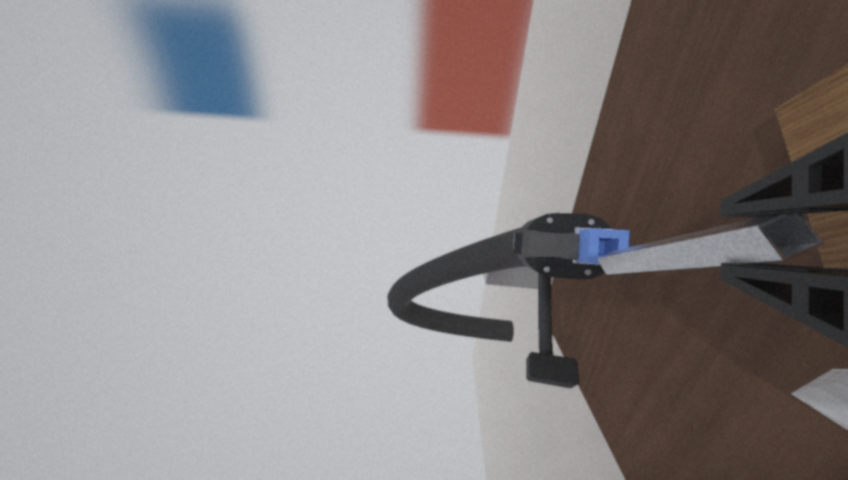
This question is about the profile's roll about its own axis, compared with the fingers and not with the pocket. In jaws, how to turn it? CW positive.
+27°
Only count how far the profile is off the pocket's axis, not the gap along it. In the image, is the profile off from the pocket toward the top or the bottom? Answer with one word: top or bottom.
bottom
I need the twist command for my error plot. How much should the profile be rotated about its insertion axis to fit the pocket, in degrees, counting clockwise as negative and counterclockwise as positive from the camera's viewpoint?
-30°
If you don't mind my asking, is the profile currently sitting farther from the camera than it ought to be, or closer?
closer
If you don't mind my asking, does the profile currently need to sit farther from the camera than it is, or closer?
farther
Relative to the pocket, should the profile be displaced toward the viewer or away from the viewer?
Away from the viewer
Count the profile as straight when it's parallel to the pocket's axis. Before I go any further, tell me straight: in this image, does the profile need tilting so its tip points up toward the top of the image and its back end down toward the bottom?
Yes
